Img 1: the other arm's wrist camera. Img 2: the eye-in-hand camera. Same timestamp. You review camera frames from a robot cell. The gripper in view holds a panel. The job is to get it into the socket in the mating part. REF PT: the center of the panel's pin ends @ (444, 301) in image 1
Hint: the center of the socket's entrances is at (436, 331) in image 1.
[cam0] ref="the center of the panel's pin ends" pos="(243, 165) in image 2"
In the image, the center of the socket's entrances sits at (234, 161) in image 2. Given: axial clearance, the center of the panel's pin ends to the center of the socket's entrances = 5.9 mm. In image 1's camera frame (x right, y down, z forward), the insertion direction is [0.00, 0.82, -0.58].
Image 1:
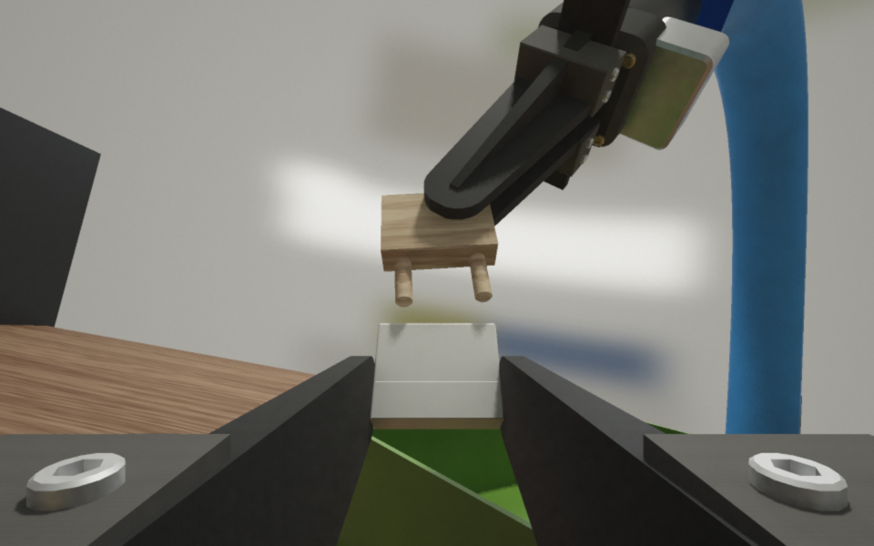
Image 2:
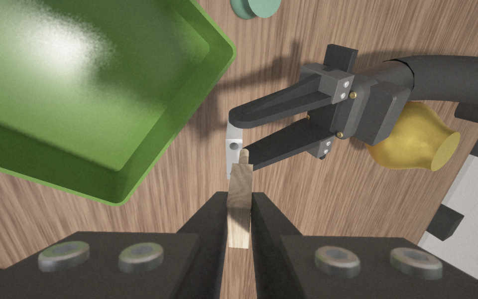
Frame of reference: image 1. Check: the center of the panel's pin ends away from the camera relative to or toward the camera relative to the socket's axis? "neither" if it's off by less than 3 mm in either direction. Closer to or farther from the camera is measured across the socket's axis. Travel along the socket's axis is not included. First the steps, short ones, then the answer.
Image 1: leading end at (444, 301), socket at (436, 331)
Image 2: leading end at (243, 165), socket at (234, 161)
Let g be the gap along the axis, d the offset away from image 1's camera, and s the offset to the right in image 1
s ≈ 1.9 mm
In image 1 it looks 7.8 mm out along the axis: 0.89 g - 0.46 d = 7.8
In image 2 it looks 5.5 mm across the axis (right is positive): -1.0 d - 0.03 s = 5.5
Solving: g = 5.9 mm, d = -5.6 mm
Final answer: toward
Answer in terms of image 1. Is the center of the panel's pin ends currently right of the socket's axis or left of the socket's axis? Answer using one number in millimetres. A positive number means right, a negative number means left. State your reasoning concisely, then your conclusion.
Leading end at (444, 301), socket at (436, 331)
Gap along the axis ≈ 5.9 mm
Pushed straight in, it lands at (444, 320)
Its miss has a component of 7.5 px right
Scale that way ≈ 3.85 px/mm
Offset = 7.5 / 3.85 = 1.9 mm
Final answer: +1.9
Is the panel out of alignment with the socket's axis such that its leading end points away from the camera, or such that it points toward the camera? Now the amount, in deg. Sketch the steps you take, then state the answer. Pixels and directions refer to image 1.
Leading end at (444, 301)
30 mm back along its center line: (436, 221)
If it were straight, that would be at (443, 216)
The difference has a component of 4.0 px away from the camera
At about 2.24 px/mm, that's 4.0 / 2.24 = 1.8 mm
Its back end leans asin(1.8 / 30) = 3° that way, so its leading end points toward the camera
Final answer: toward, 3°
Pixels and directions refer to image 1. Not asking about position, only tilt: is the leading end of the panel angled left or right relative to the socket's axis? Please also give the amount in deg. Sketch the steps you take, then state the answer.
Leading end at (444, 301)
30 mm back along its center line: (436, 221)
If it were straight, that would be at (443, 216)
The difference has a component of 7.1 px left
At about 3.27 px/mm, that's 7.1 / 3.27 = 2.2 mm
Its back end leans asin(2.2 / 30) = 4° that way, so its leading end points right
Final answer: right, 4°
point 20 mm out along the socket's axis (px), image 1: (436, 269)
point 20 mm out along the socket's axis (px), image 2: (232, 186)
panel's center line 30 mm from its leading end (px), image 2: (239, 213)
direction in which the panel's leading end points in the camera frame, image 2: [0.08, -0.66, 0.75]
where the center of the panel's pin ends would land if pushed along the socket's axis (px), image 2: (243, 158)
